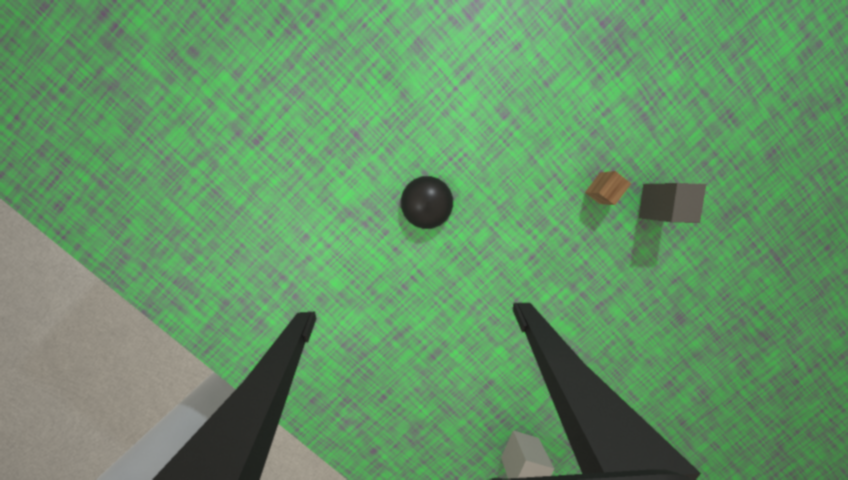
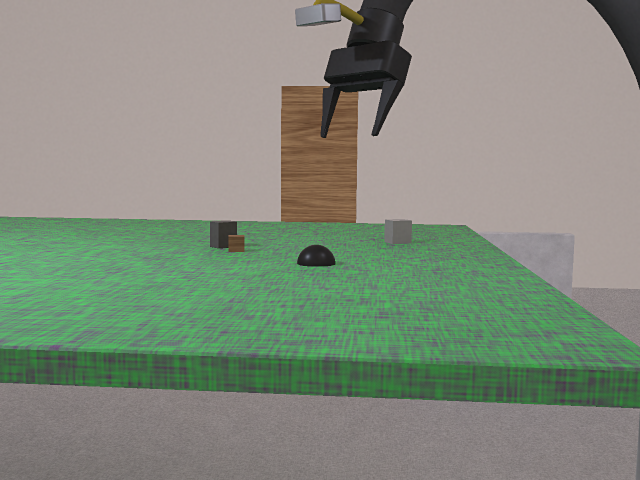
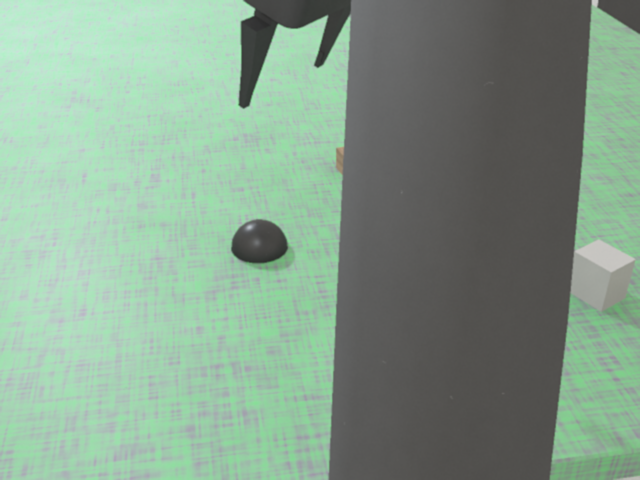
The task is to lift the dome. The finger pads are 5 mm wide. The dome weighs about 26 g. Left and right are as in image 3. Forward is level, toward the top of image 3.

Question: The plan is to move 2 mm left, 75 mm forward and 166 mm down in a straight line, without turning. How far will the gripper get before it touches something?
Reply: About 172 mm
